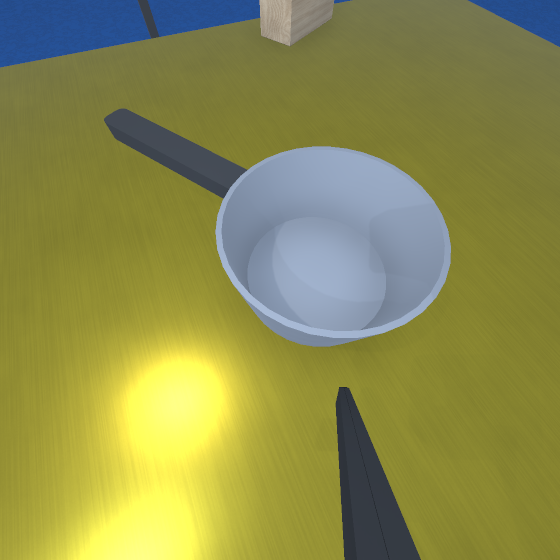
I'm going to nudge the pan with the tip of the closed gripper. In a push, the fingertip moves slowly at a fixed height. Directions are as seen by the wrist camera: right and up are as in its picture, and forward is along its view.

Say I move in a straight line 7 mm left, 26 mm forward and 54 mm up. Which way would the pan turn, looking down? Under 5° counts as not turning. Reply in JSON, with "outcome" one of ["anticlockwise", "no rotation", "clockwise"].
{"outcome": "no rotation"}

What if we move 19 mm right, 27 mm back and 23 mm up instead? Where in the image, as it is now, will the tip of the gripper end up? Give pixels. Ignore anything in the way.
(403, 367)

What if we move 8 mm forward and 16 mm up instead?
(338, 358)

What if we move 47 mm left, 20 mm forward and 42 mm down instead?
(255, 447)

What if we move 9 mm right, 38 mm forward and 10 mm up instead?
(340, 352)

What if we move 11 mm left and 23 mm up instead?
(321, 349)

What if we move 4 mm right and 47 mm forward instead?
(331, 362)

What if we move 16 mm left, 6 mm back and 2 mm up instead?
(312, 394)

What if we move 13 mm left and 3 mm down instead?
(316, 399)
